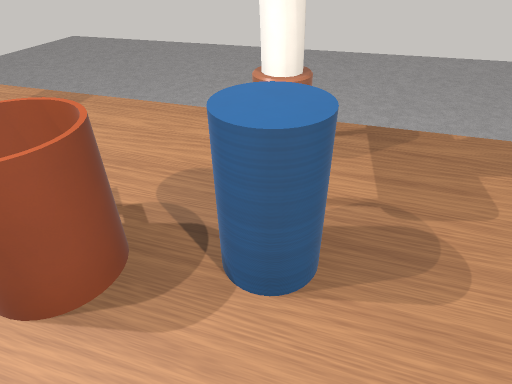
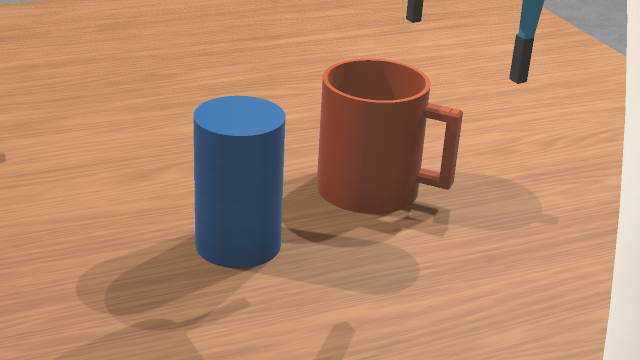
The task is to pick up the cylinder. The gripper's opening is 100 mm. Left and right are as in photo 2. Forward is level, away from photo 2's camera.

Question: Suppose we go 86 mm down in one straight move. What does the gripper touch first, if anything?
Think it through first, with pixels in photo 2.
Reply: Path of the gripper's tip: (462, 48) to (447, 167)
Height above the table: 171 mm to 86 mm
Nothing is in the way.
Answer: Nothing
